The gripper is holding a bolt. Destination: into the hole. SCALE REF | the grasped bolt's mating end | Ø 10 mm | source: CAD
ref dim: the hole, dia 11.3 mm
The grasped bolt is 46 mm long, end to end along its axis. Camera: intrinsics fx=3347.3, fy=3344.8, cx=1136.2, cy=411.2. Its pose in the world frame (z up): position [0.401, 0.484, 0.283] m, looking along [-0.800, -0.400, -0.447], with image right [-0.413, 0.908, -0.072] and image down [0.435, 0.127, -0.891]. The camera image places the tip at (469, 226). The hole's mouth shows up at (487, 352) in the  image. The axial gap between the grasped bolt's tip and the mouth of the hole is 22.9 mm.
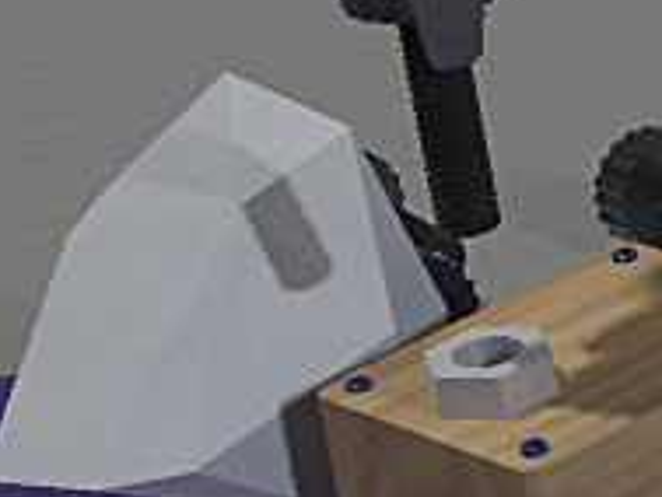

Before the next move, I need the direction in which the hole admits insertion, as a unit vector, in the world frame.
[0.00, 0.00, -1.00]
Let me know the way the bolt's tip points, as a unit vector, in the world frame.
[0.00, 0.02, -1.00]
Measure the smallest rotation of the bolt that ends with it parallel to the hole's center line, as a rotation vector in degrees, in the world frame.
[-1, 0, 0]
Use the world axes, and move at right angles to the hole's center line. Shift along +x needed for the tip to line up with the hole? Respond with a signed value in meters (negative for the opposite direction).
-0.0032
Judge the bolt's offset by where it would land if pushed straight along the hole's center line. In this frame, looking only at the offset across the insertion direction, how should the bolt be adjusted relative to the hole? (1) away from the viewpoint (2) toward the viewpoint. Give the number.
1
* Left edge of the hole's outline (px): (450, 358)
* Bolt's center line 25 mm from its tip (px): (439, 70)
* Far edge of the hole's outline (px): (484, 337)
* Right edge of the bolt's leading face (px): (501, 221)
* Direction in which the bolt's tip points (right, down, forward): [0.09, 0.89, 0.44]
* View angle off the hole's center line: 66°
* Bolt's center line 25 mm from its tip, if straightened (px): (441, 70)
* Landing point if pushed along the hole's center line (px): (493, 363)
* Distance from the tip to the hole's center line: 0.0046 m
